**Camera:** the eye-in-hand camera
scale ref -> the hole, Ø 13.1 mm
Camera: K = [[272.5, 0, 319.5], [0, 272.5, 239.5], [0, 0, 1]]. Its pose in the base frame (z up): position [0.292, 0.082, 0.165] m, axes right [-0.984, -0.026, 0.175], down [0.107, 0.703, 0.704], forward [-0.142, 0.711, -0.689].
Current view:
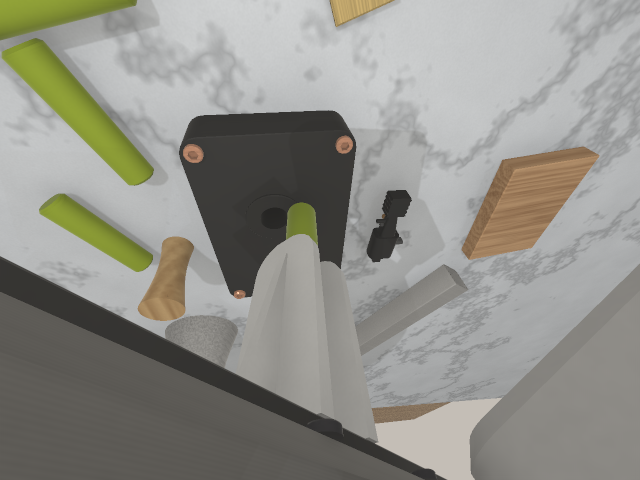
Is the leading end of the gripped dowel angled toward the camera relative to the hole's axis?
No

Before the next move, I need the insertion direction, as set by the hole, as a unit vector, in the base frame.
[0.00, 0.00, -1.00]

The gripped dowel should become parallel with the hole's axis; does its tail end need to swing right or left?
Right

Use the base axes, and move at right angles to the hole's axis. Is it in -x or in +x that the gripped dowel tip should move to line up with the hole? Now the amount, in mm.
+x, 12.1 mm

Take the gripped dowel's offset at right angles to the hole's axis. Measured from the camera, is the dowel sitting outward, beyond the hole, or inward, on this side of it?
Inward

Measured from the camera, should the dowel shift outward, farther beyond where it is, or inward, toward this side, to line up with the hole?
Outward

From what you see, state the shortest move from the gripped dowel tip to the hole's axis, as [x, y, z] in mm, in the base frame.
[12.1, 5.7, 0.0]
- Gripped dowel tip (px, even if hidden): (301, 213)
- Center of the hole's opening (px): (274, 218)
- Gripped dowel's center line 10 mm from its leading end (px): (301, 226)
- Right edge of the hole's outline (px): (288, 216)
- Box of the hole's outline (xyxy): [260, 207, 288, 229]
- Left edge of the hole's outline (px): (260, 220)
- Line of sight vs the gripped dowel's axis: 32°
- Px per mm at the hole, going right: 2.2
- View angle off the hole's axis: 41°
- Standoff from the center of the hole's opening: 4.8 mm
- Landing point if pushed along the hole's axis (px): (300, 206)
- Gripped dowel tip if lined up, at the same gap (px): (275, 225)
